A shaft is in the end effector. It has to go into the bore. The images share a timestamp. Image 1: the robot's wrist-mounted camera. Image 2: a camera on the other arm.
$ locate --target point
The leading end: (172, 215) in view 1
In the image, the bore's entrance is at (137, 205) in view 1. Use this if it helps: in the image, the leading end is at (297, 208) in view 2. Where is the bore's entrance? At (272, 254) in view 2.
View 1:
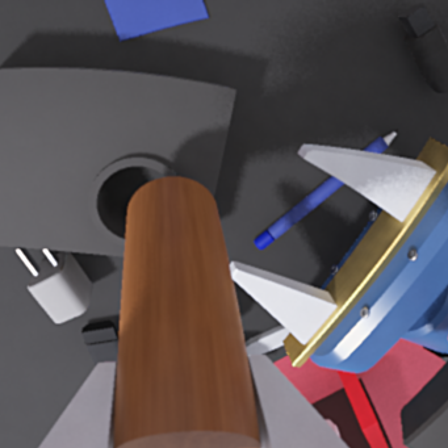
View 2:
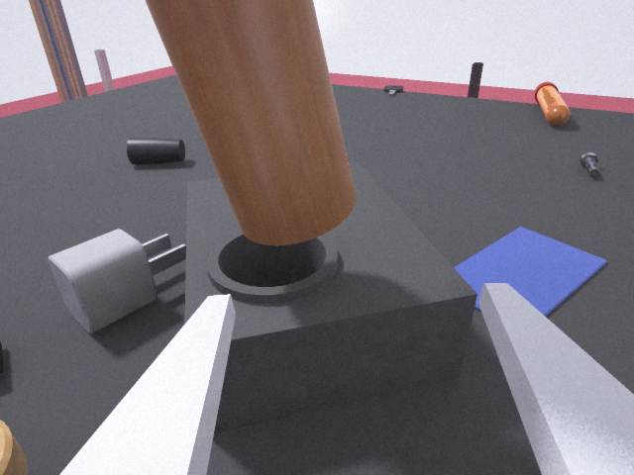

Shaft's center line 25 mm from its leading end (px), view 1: (176, 265)
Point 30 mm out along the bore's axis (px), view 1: (134, 238)
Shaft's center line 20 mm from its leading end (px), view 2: (274, 136)
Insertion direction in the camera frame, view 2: [0.02, 0.86, 0.52]
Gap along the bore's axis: 21 mm
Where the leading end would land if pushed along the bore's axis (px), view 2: (300, 273)
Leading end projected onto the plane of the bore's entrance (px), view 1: (169, 194)

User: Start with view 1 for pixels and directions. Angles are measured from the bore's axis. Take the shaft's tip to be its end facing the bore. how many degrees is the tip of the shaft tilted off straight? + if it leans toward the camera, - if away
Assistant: +13°

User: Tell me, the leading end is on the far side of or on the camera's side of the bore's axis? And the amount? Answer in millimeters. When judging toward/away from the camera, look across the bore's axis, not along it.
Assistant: 4 mm to the camera's side

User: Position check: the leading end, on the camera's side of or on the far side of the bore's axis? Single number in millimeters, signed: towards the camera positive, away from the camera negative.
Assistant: 4

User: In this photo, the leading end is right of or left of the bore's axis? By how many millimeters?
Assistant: 13 mm right

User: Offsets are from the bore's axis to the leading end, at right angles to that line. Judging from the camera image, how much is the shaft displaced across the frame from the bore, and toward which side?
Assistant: 13 mm toward the right

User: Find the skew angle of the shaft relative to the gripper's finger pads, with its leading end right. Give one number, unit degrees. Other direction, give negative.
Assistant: 1

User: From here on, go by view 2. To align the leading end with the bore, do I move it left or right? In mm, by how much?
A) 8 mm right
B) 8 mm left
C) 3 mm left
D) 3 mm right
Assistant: B
